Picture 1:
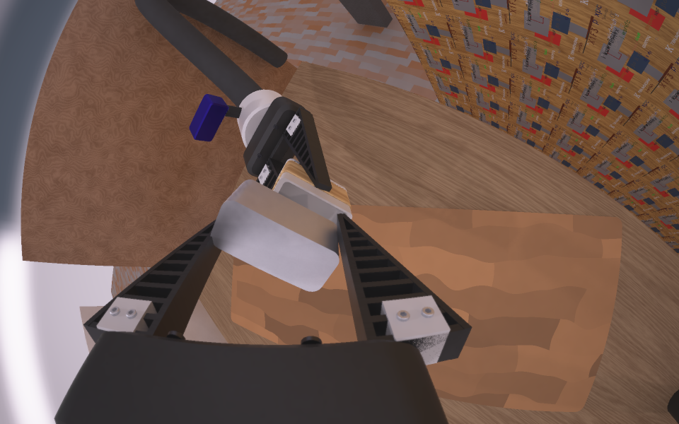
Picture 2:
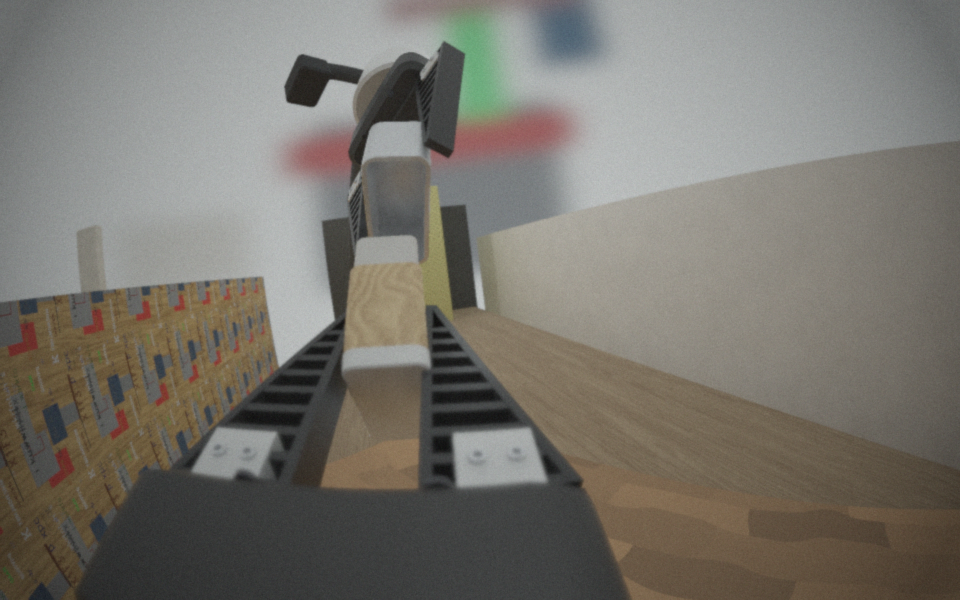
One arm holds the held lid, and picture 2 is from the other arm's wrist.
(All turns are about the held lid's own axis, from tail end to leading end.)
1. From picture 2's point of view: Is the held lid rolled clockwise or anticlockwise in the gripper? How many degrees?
30° anticlockwise

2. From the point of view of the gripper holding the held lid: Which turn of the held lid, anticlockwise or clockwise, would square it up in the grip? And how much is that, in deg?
30° anticlockwise

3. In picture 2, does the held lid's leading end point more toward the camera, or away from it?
Toward

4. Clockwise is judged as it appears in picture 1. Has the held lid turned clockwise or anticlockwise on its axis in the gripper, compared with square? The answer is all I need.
Clockwise
